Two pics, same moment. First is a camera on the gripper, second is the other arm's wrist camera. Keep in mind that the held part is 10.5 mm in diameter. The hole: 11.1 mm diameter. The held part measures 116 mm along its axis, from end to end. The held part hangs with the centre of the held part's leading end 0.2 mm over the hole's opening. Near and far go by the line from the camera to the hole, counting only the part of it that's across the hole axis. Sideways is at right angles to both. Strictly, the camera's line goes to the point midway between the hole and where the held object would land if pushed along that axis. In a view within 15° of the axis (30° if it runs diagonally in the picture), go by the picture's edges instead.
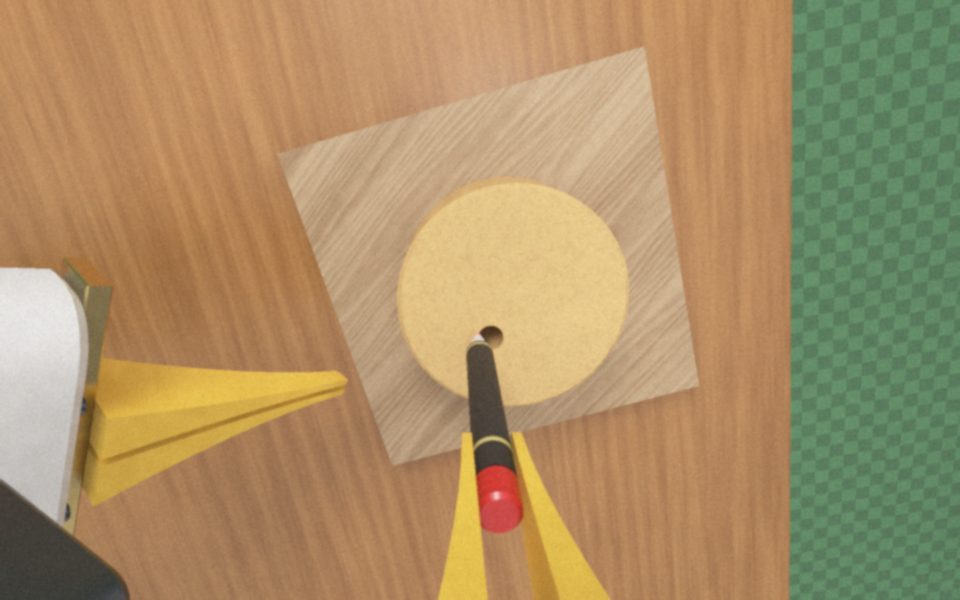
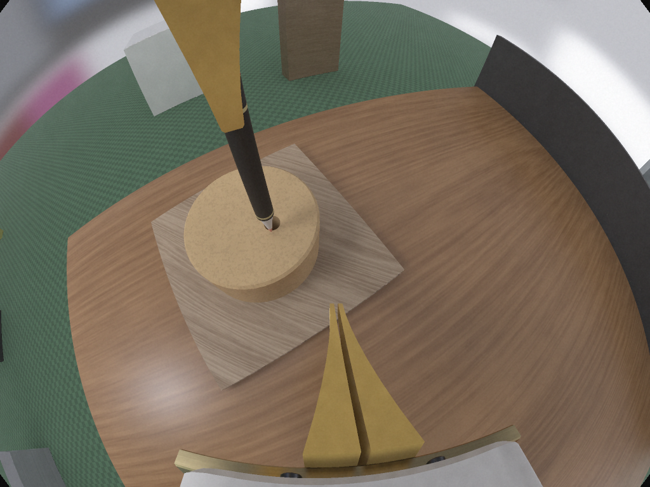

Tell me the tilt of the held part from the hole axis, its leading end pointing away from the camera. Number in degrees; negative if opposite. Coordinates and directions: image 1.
1

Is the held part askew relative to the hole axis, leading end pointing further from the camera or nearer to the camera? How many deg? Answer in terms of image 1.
further, 1°

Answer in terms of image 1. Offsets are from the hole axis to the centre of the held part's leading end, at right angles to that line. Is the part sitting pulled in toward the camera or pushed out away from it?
Pulled in toward the camera, 3 mm.

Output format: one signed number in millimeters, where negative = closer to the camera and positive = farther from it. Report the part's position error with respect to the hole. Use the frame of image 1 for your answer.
-3
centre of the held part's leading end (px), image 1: [477, 333]
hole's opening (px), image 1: [490, 337]
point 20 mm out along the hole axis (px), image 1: [494, 355]
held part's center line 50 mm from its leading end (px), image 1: [483, 384]
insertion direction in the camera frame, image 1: [-0.03, -0.29, 0.96]
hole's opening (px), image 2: [272, 223]
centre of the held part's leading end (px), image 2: [271, 231]
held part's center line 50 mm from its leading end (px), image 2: [254, 182]
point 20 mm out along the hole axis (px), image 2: [267, 206]
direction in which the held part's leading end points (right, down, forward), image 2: [-0.03, 0.42, 0.91]
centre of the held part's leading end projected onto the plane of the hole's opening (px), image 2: [271, 231]
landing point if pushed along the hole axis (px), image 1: [477, 333]
